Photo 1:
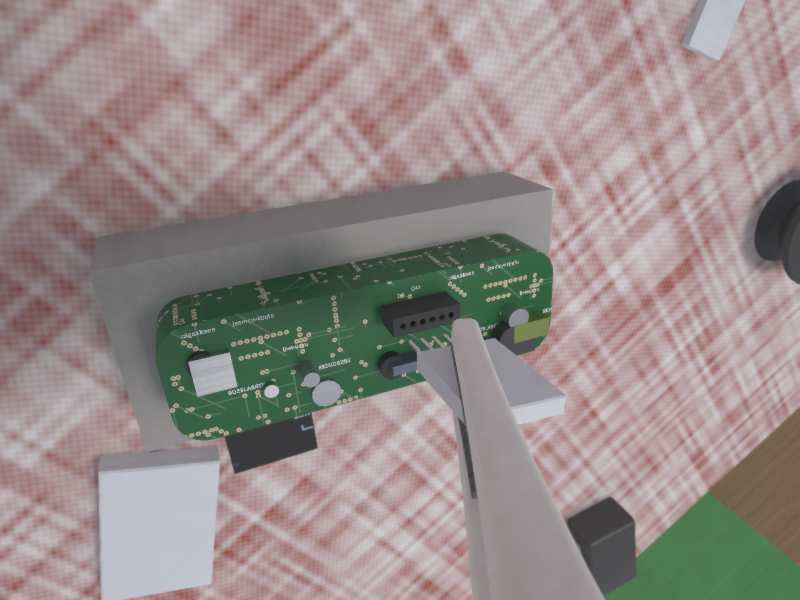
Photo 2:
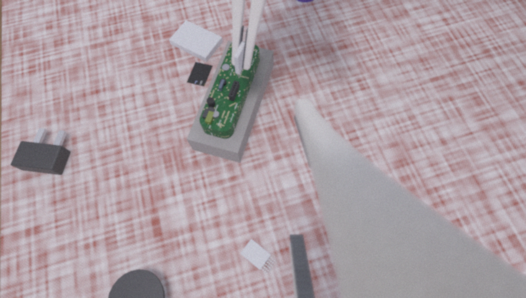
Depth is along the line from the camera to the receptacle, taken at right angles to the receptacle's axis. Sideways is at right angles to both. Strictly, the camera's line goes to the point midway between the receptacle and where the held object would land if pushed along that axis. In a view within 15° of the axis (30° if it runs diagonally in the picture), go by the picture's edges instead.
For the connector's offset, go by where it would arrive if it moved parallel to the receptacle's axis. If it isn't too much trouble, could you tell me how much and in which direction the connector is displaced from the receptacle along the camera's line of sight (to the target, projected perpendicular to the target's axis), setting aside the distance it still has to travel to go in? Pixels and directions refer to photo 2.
2 mm away from the camera
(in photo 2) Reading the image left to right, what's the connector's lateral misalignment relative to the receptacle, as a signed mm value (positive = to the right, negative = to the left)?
+10 mm
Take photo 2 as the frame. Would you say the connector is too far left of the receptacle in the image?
No
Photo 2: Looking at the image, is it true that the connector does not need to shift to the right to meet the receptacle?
Yes
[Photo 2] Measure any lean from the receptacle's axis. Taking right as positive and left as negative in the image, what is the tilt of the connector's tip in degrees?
-2°
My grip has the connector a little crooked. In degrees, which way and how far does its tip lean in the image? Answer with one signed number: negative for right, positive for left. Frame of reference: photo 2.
2°
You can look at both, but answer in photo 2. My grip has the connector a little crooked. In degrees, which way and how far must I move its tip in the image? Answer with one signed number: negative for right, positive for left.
-2°
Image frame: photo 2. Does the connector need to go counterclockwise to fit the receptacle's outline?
Yes
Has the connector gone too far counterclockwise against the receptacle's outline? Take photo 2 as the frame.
No
